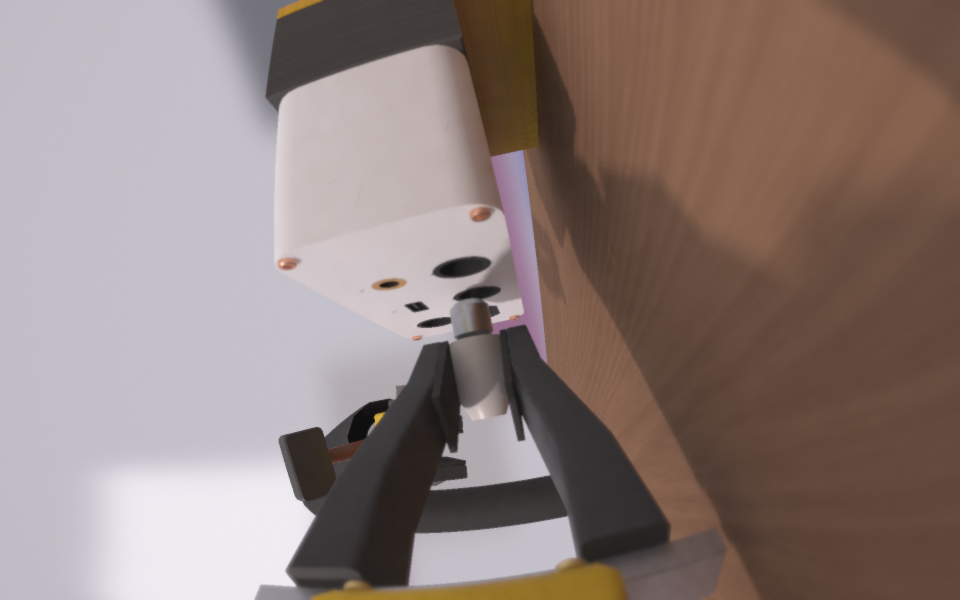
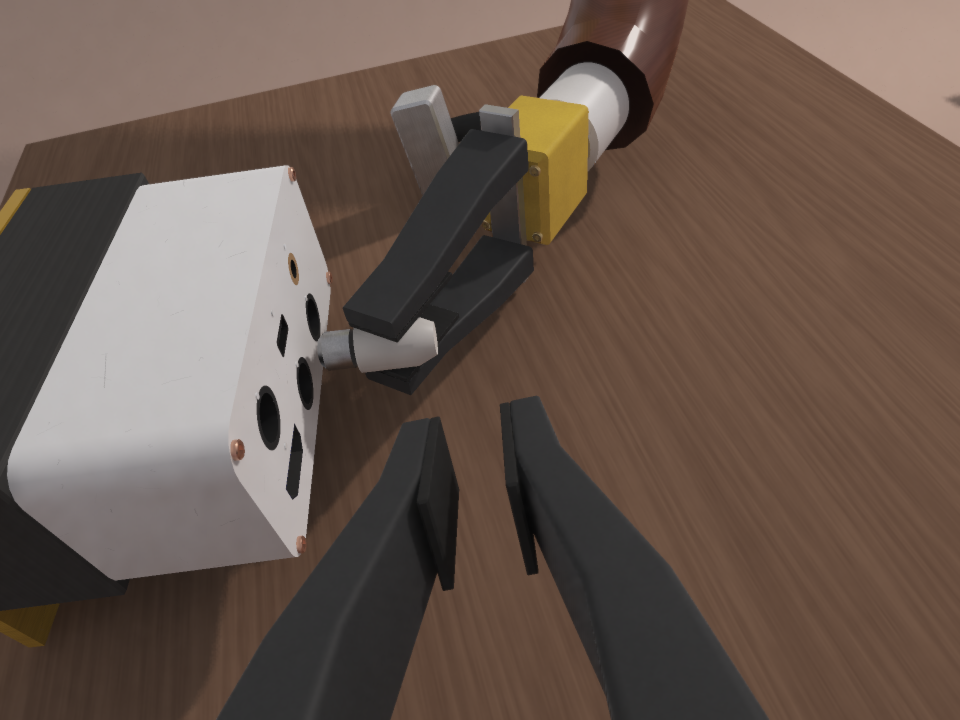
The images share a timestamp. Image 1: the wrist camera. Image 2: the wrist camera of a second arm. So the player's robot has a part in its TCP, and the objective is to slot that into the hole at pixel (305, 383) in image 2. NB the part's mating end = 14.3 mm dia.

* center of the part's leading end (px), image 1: [467, 302]
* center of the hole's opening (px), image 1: [477, 294]
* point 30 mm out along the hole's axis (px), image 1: [491, 369]
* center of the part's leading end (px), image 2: [321, 352]
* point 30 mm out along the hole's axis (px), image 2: [389, 372]
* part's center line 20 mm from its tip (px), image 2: [375, 345]
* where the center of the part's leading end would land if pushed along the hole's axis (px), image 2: [305, 354]
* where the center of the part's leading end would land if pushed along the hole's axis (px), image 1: [465, 287]

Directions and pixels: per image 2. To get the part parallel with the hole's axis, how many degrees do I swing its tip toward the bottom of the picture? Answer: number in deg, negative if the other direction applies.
1

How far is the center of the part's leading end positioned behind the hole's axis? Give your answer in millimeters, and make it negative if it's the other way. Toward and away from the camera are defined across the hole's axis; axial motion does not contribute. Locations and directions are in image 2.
6.0

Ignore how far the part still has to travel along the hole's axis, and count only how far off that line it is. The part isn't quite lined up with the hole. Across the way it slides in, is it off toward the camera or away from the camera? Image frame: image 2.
away
